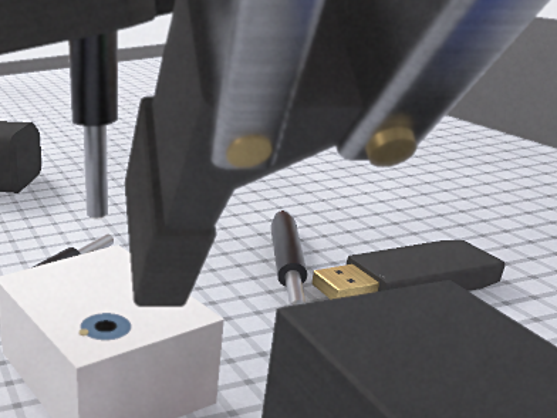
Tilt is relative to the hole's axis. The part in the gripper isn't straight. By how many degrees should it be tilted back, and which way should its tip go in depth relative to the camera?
2°, tip toward the camera
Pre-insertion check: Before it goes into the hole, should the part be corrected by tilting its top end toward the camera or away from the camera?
Its top end should be tilted 2° away from the camera.
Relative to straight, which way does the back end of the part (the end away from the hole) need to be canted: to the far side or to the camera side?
Far side
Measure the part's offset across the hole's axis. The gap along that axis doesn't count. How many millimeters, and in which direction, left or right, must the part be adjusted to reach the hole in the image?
1 mm, right
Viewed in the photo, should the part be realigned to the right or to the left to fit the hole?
Right
